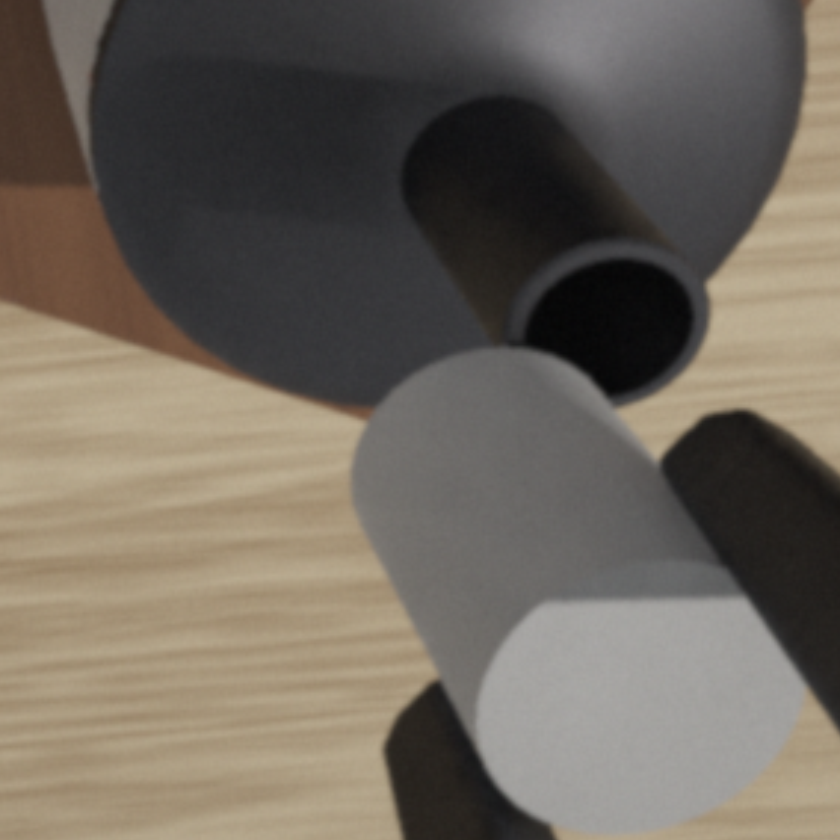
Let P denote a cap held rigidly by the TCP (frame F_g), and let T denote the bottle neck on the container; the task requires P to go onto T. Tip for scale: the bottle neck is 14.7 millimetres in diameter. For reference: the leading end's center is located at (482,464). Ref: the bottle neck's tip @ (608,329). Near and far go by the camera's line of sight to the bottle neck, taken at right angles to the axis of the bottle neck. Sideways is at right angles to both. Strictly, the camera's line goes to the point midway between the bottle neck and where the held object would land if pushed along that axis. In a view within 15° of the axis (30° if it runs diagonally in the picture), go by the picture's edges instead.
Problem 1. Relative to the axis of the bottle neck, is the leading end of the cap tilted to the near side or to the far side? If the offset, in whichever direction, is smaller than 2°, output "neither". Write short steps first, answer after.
If it were straight, the cap would be seen about 48° from end-on
It's seen about 45° from end-on
Its rear end leans 48 - 45 = 3° to the near side, so its leading end points to the far side
So: Far side

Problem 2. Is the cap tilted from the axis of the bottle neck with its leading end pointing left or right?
Left

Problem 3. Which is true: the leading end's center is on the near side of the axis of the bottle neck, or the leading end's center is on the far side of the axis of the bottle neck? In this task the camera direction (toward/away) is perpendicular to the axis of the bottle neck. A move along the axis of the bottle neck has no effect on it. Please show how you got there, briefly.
Leading end at (482,464), bottle neck at (608,329)
Gap along the axis ≈ 1.8 mm
Pushed straight on, it lands at (471,446)
Its miss has a component of 40.0 px to the far side
Scale that way ≈ 11.26 px/mm
Offset = 40.0 / 11.26 = 3.6 mm
So: Far side
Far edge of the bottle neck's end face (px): (652,399)
